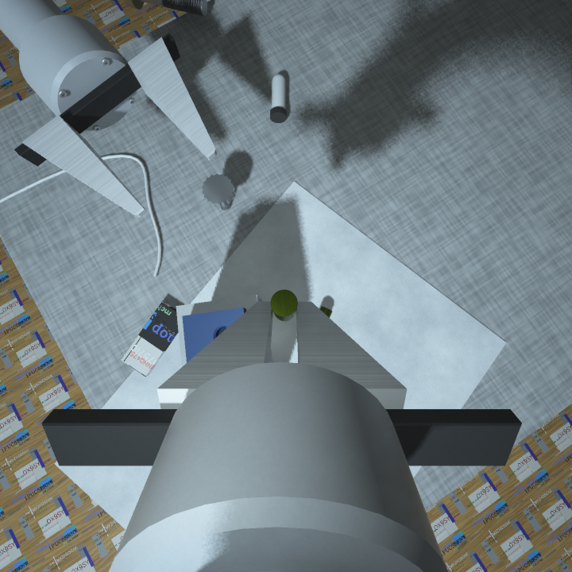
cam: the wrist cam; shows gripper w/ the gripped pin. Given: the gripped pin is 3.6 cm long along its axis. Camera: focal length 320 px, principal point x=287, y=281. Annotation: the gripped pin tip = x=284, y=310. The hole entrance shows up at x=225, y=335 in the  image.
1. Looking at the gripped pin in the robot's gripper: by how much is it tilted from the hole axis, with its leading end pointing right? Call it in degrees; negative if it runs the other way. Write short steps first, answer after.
Leading end at x=284, y=310
30 mm back along its center line: x=284, y=304
If it were straight, that would be at x=284, y=306
The difference has a component of 0.6 px left
At about 2.16 px/mm, that's 0.6 / 2.16 = 0.3 mm
Its rear end leans asin(0.3 / 30) = 1° that way, so its leading end points right
=> 1

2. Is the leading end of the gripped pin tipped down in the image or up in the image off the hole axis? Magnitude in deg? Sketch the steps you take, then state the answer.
Leading end at x=284, y=310
30 mm back along its center line: x=284, y=304
If it were straight, that would be at x=284, y=306
The difference has a component of 2.4 px up in the image
At about 2.16 px/mm, that's 2.4 / 2.16 = 1.1 mm
Its rear end leans asin(1.1 / 30) = 2° that way, so its leading end points down in the image
=> down, 2°

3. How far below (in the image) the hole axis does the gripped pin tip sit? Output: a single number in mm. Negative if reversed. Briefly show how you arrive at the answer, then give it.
Leading end at x=284, y=310, hole at x=225, y=335
Gap along the axis ≈ 30.5 mm
Pushed straight in, it lands at x=284, y=312
Its miss has a component of 23.0 px up in the image
Scale that way ≈ 1.56 px/mm
Offset = 23.0 / 1.56 = 14.7 mm
=> -14.7

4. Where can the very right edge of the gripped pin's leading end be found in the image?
x=295, y=310

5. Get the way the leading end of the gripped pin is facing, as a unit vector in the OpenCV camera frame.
[0.00, 0.18, 0.98]
